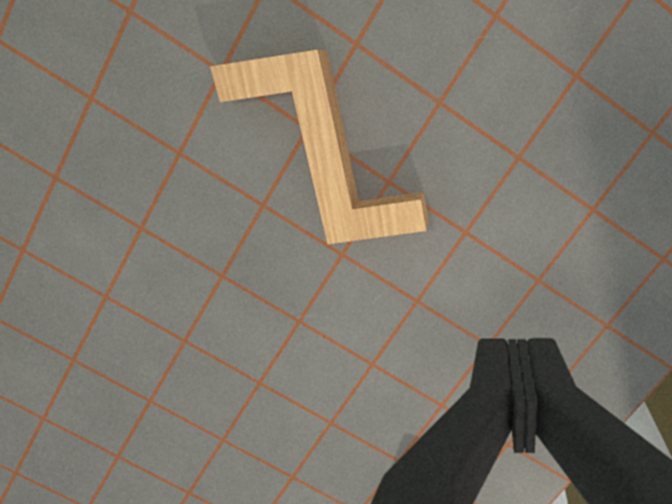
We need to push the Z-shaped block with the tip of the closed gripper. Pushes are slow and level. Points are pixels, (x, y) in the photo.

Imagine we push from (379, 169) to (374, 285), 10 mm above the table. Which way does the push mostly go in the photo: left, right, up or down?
down

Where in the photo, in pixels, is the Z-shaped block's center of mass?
(327, 149)

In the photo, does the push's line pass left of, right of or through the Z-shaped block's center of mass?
Right of it

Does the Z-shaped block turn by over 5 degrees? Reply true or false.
true
